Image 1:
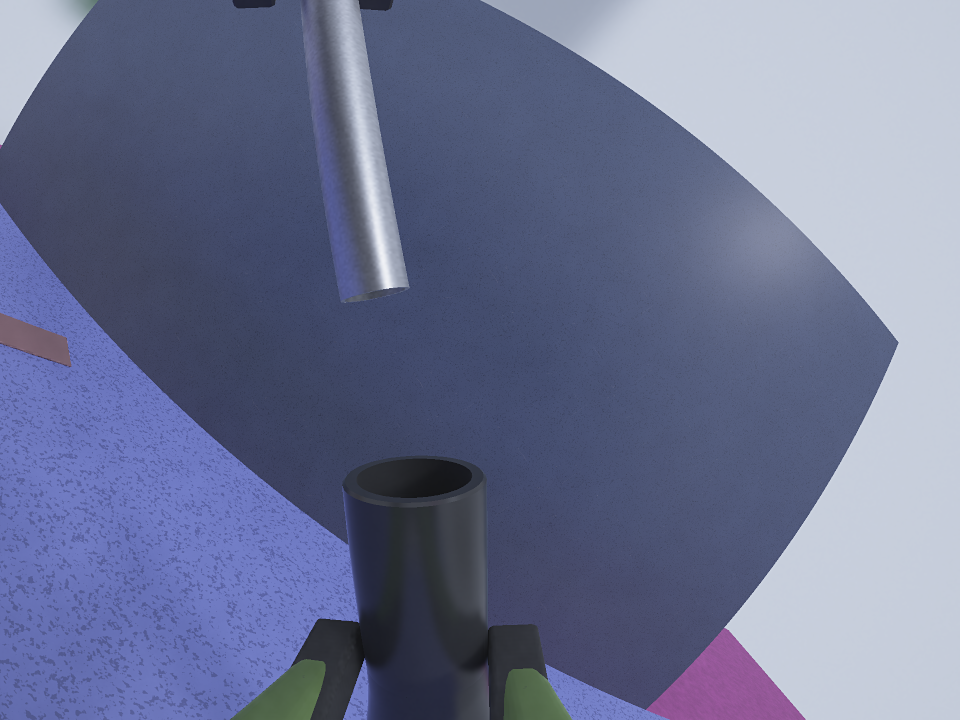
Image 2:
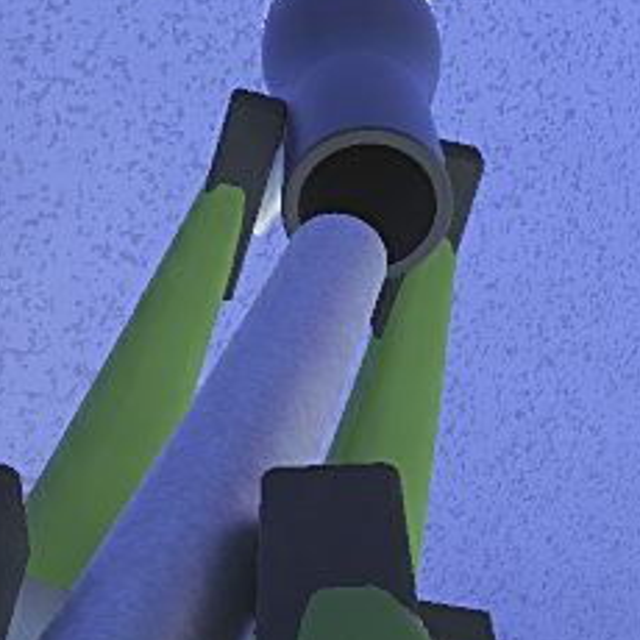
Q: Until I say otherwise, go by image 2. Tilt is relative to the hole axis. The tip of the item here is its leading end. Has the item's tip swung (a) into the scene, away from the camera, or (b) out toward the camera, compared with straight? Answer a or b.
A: a
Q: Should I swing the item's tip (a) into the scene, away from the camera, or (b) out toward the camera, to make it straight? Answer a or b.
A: b
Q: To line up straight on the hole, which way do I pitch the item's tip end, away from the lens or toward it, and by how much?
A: Toward the lens, 6°
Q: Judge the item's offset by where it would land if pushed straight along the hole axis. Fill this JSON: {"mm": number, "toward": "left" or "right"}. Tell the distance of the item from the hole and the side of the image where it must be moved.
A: {"mm": 3.4, "toward": "right"}
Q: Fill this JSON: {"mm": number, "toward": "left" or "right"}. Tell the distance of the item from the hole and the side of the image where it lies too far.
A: {"mm": 3.4, "toward": "left"}
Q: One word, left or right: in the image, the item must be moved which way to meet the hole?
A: right
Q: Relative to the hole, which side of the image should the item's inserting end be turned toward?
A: Left
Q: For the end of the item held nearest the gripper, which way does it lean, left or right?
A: left
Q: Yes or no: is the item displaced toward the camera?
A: Yes
